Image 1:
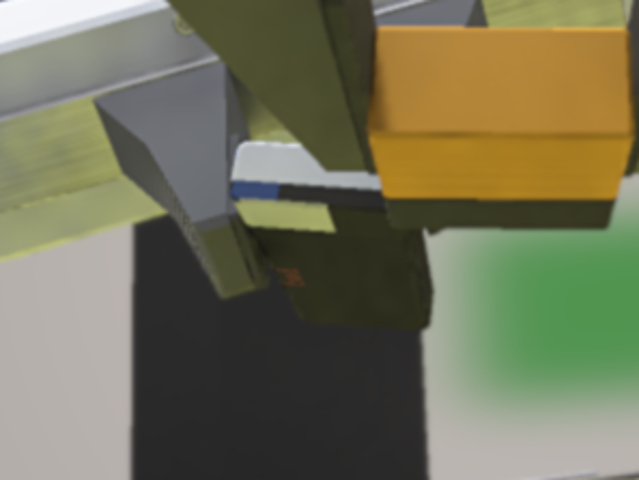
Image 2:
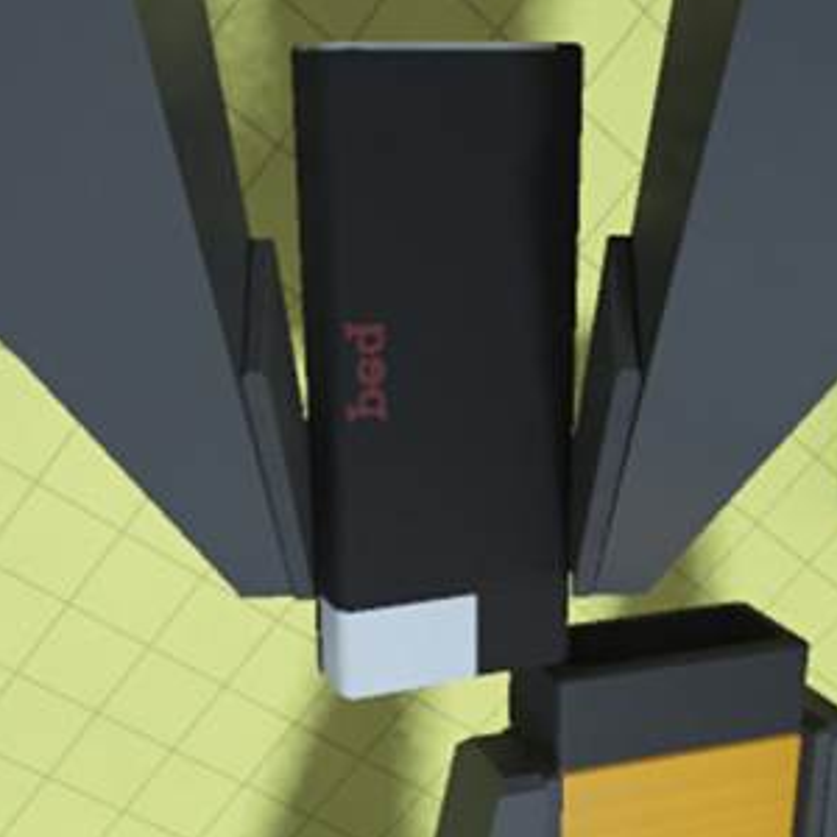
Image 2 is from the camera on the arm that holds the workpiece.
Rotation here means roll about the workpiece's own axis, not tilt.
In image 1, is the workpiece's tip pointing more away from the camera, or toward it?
toward

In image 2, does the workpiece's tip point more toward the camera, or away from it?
away

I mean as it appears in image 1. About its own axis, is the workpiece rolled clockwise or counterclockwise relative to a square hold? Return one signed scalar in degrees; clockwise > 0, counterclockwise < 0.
23
